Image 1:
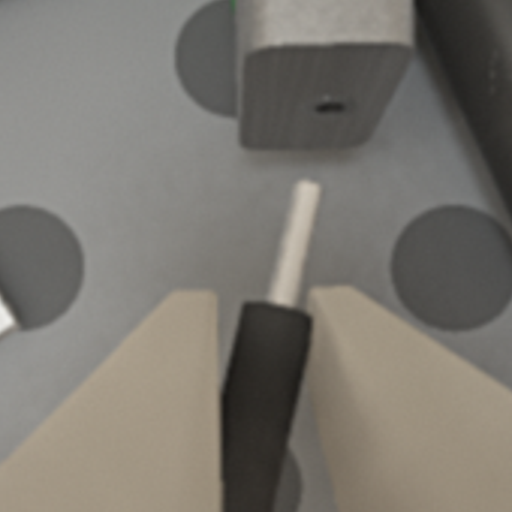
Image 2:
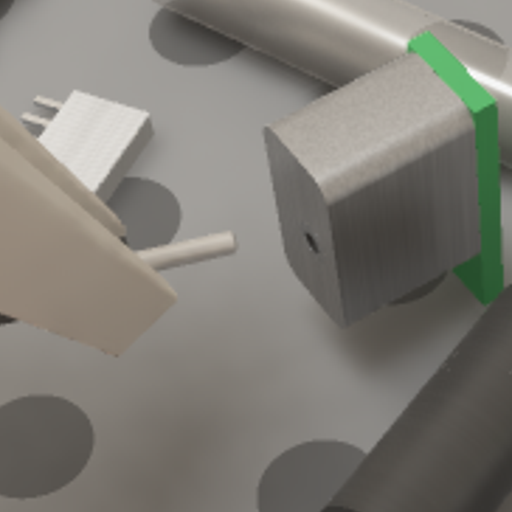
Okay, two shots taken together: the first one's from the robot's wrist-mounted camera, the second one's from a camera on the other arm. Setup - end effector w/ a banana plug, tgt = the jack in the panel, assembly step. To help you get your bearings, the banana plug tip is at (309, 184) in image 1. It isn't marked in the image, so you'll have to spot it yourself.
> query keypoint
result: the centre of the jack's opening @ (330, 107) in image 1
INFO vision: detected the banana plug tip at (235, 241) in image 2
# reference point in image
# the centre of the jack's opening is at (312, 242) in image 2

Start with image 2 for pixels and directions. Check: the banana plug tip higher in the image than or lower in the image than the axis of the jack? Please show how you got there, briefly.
Tip at (235, 241), jack at (312, 242)
Gap along the axis ≈ 12.3 mm
Pushed straight in, it lands at (297, 208)
Its miss has a component of 37.0 px up in the image
Scale that way ≈ 5.88 px/mm
Offset = 37.0 / 5.88 = 6.3 mm
Answer: higher

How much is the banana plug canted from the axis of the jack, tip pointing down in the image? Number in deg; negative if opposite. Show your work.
Tip at (235, 241)
10 mm back along its center line: (177, 254)
If it were straight, that would be at (184, 268)
The difference has a component of 15.6 px up in the image
At about 6.02 px/mm, that's 15.6 / 6.02 = 2.6 mm
Its back end leans asin(2.6 / 10) = 15° that way, so its tip points down in the image
Answer: 15

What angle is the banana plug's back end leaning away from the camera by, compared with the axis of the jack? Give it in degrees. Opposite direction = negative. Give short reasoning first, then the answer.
If it were straight, the banana plug would be seen about 76° from end-on
It's seen about 82° from end-on
Its back end leans 82 - 76 = 6° away from the camera, so its tip points towards the camera
Answer: 6

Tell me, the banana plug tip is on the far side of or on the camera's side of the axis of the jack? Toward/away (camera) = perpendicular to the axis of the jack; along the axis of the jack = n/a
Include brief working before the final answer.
Image 2: tip at (235, 241), jack at (312, 242)
Image 1: tip at (309, 184), jack at (330, 107)
Let g be the gap along the axis, d the offset away from image 2's camera, and s the offset downward in image 2
s ≈ -6.3 mm
In image 2 it looks 11.3 mm out along the axis: 0.96 g + 0.27 d = 11.3
In image 1 it looks -3.0 mm across the axis (right is positive): -0.73 d + 0.69 s = -3.0
Solving: g = 12.3 mm, d = -1.8 mm
Answer: camera's side

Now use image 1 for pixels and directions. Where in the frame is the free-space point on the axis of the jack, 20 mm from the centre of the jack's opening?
(334, 249)

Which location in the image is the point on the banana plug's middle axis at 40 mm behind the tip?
(240, 479)

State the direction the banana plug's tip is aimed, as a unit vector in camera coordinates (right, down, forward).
[0.24, -0.96, 0.15]

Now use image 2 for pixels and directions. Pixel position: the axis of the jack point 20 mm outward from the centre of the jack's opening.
(212, 296)

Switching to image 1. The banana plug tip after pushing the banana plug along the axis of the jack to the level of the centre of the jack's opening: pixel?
(306, 93)
